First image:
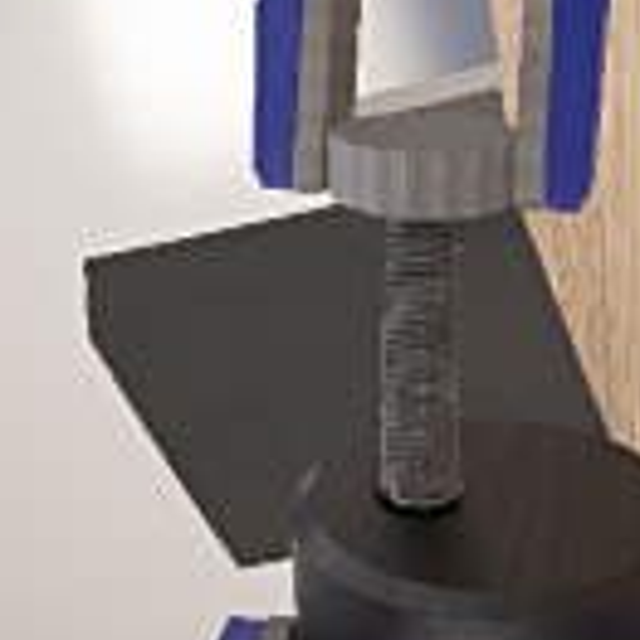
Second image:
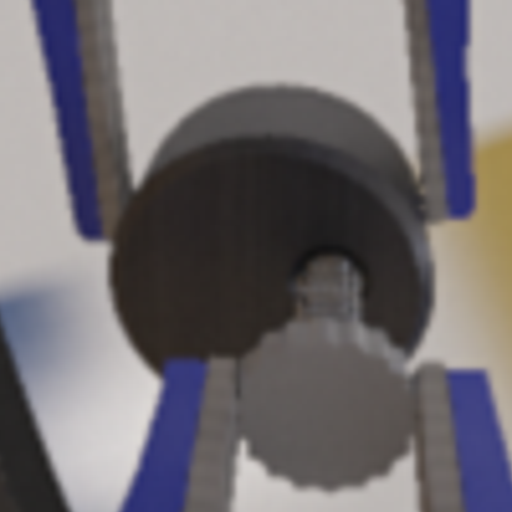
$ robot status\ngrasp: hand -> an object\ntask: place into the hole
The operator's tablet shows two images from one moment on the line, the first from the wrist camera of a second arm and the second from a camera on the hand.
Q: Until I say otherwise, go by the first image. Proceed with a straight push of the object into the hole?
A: Yes. It's lined up and straight, so slide it straight in.
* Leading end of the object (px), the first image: (420, 490)
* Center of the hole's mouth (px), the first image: (420, 495)
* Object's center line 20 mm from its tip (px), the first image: (422, 264)
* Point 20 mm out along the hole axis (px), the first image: (422, 270)
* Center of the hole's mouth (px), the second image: (330, 280)
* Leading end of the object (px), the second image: (330, 282)
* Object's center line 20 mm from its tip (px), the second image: (327, 364)
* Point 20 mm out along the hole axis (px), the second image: (327, 362)
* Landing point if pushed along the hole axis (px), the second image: (330, 280)
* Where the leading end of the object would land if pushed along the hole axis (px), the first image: (420, 495)
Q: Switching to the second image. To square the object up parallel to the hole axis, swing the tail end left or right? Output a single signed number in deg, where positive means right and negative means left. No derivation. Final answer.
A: 0
